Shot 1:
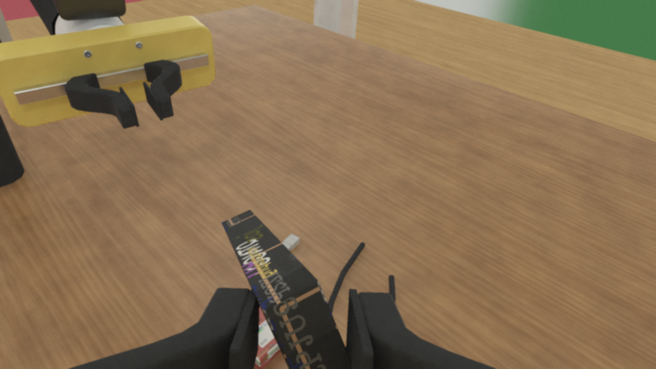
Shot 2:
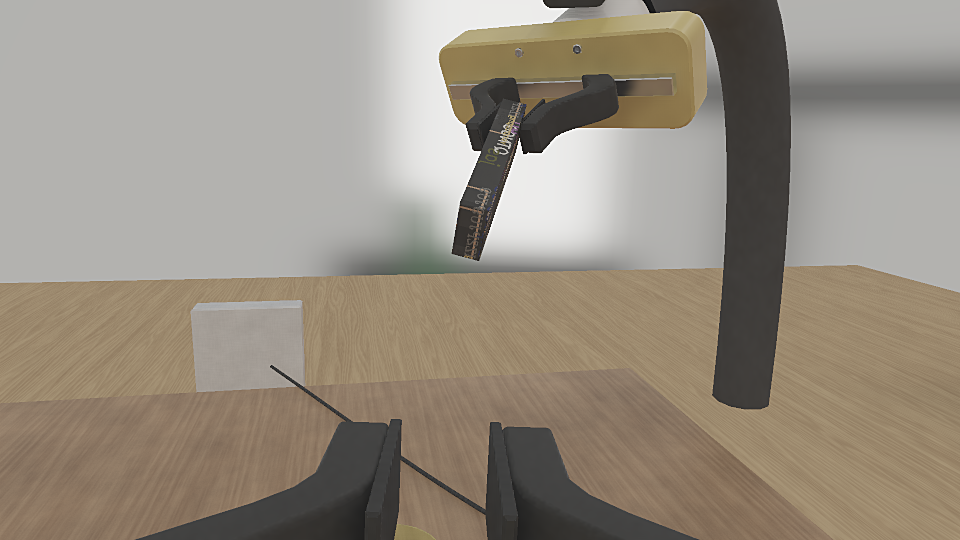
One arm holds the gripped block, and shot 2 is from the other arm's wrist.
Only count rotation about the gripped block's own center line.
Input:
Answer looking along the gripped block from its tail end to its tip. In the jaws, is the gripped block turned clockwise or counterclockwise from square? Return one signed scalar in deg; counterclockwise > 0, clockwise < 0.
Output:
25
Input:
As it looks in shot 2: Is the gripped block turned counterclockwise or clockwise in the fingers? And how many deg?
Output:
clockwise, 25°
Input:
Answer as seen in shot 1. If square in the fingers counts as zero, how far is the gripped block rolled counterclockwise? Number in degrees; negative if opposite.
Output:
25
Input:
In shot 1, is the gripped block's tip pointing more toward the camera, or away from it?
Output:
away
